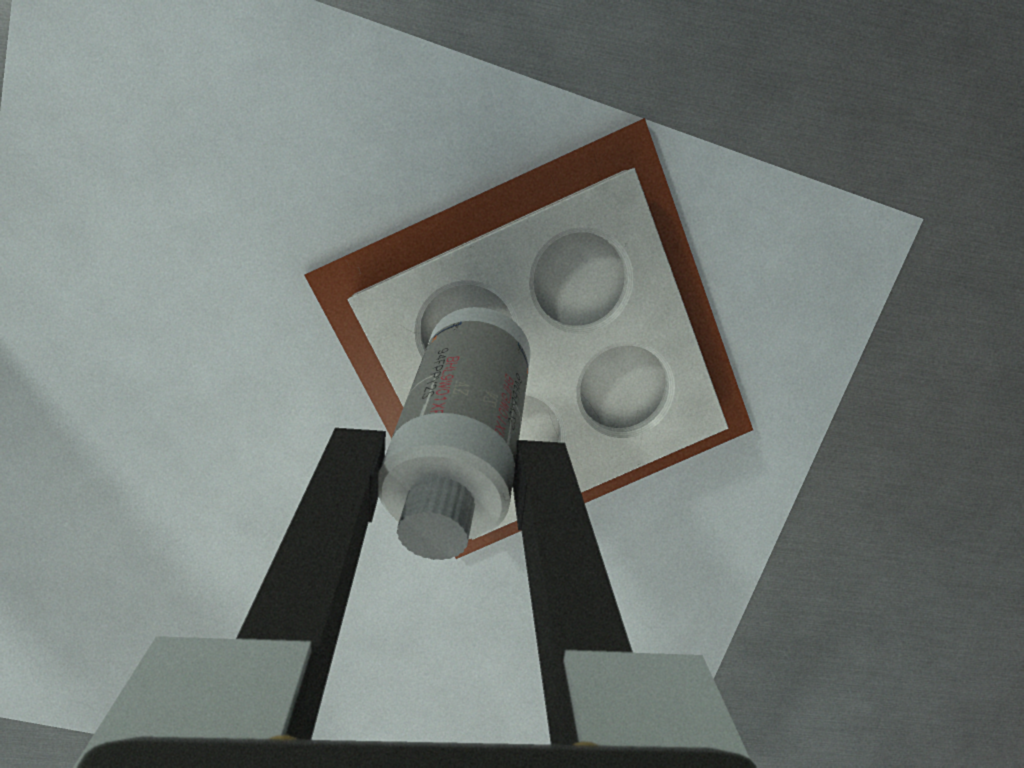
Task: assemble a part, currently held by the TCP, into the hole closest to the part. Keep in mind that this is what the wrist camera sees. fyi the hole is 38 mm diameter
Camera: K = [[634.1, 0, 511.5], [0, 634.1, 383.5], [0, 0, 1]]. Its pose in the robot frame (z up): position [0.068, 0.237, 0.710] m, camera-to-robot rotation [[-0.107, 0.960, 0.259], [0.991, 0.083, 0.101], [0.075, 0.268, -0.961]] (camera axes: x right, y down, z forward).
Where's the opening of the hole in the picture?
(467, 333)

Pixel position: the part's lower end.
(480, 348)

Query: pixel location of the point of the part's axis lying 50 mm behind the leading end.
(456, 441)

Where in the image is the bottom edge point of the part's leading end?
(483, 384)

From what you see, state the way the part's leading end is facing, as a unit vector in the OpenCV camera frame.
[0.10, -0.59, 0.80]

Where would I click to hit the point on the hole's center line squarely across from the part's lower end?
(468, 348)

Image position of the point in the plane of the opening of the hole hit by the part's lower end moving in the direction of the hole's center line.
(478, 332)

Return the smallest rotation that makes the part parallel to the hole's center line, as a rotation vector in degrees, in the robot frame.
[-8, -22, 0]

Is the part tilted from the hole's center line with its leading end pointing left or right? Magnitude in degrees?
Right, 10°

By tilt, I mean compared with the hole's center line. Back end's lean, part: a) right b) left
b

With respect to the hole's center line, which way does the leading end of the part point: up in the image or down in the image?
Up

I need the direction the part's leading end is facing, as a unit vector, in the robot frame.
[-0.37, 0.13, -0.92]

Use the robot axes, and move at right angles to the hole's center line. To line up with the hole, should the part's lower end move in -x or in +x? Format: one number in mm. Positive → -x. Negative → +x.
-0.5

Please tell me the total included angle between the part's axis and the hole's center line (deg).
23°
